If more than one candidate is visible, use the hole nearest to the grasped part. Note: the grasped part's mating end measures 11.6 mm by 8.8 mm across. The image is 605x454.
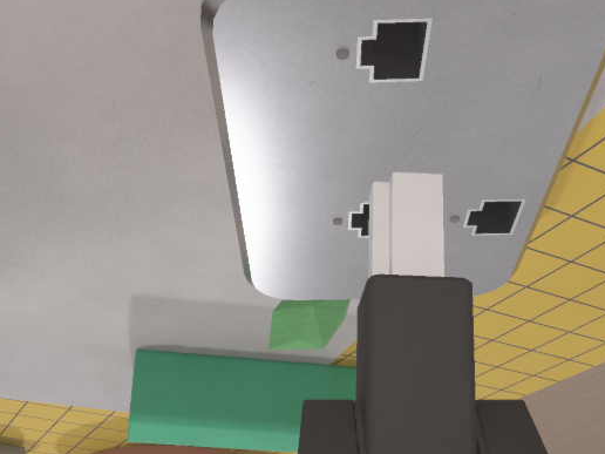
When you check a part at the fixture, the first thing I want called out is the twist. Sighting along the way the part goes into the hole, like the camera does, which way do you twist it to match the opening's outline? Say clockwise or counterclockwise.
counterclockwise

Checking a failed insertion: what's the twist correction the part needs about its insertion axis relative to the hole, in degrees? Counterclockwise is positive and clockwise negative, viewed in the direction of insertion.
3°

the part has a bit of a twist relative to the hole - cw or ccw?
cw

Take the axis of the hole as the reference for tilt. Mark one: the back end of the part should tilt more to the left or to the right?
right

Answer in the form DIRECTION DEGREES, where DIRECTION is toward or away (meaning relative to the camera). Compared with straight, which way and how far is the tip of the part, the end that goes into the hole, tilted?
toward 10

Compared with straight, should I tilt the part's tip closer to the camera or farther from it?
Farther from the camera.

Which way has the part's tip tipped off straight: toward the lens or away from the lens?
Toward the lens, by 10°.
